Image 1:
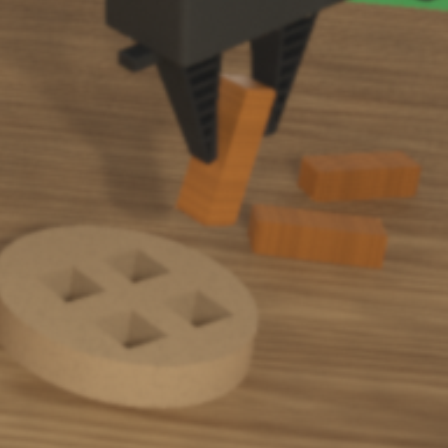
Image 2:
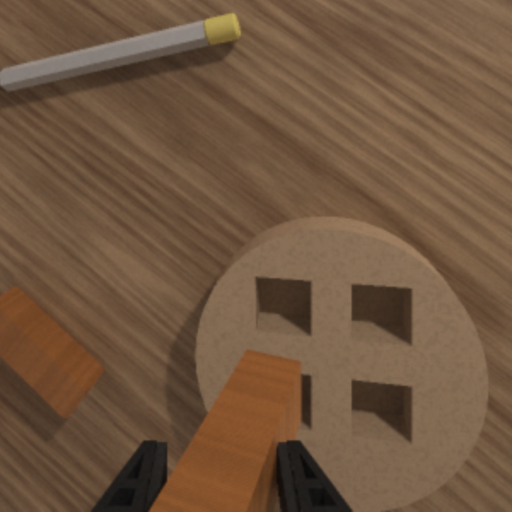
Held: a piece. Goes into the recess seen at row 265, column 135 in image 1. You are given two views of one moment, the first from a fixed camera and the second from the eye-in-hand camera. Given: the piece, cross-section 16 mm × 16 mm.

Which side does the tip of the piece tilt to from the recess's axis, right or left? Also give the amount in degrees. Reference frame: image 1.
left, 7°
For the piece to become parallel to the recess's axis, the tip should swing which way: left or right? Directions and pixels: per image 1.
right
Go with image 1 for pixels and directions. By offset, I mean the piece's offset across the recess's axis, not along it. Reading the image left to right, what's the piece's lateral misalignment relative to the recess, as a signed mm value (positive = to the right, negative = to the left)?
+23 mm
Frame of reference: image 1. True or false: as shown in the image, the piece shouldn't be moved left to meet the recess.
False
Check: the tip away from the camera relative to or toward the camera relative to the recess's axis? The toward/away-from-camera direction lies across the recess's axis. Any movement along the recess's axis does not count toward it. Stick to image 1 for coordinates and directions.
toward
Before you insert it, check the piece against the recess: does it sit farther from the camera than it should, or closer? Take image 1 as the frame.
Closer
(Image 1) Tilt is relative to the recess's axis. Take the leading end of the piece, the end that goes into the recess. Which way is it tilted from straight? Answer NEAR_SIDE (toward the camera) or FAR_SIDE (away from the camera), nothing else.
NEAR_SIDE
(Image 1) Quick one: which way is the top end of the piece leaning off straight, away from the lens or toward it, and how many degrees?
Away from the lens, 9°
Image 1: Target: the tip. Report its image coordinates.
[204, 217]
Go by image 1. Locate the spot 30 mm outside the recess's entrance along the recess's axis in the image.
[145, 199]
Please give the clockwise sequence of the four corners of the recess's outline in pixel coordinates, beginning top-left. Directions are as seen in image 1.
[99, 258], [137, 248], [171, 272], [134, 283]
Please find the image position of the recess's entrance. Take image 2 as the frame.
[283, 399]
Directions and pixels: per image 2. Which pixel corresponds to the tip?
[274, 381]
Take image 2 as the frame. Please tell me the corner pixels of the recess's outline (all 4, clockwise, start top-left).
[255, 368], [311, 375], [311, 430], [256, 423]
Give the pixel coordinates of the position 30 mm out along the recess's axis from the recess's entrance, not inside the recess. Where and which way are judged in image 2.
[278, 466]
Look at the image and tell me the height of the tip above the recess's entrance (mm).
37 mm
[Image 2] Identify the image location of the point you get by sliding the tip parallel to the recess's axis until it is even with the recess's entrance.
[281, 317]
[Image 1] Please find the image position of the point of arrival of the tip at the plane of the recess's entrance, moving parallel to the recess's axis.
[190, 302]
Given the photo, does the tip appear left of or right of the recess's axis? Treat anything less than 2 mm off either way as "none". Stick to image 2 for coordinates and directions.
left
